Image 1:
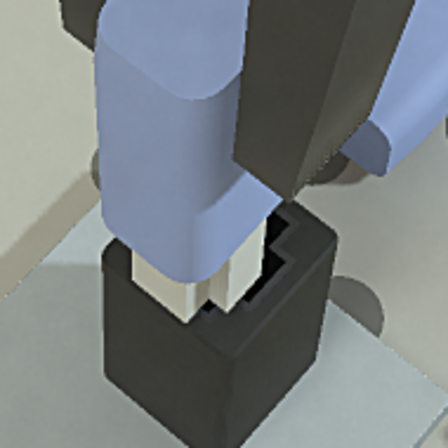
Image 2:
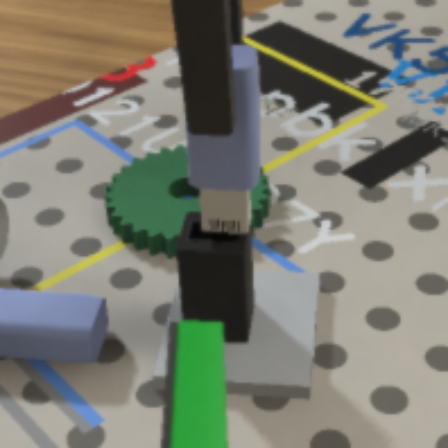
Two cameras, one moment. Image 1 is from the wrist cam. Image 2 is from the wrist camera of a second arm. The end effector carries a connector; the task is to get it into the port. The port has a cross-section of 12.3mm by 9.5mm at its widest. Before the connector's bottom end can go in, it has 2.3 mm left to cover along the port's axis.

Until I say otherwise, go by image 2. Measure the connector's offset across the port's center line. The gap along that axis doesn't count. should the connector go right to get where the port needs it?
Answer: no

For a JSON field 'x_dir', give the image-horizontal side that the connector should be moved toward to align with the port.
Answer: left

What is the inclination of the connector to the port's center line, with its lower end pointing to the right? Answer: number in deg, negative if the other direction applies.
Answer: -1

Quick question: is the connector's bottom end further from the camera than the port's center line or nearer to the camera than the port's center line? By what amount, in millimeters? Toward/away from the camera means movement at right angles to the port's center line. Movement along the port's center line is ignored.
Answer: Nearer, 0.6 mm

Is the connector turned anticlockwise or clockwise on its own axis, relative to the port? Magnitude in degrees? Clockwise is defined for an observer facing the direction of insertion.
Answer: 0 degrees
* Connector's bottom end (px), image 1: (199, 259)
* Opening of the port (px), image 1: (220, 245)
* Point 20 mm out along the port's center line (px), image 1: (228, 150)
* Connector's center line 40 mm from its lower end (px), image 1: (206, 55)
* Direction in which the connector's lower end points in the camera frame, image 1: [0.01, 0.55, 0.83]
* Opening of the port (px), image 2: (214, 231)
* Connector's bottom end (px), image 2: (226, 224)
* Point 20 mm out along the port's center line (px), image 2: (210, 166)
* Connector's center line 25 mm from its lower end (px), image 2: (223, 142)
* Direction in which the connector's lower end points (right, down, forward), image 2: [0.03, 0.86, 0.50]
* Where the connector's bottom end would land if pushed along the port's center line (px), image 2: (227, 232)
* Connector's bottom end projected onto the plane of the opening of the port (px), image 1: (198, 269)

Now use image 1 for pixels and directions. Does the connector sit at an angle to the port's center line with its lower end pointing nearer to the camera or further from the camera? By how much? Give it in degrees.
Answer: Further, 1 degree
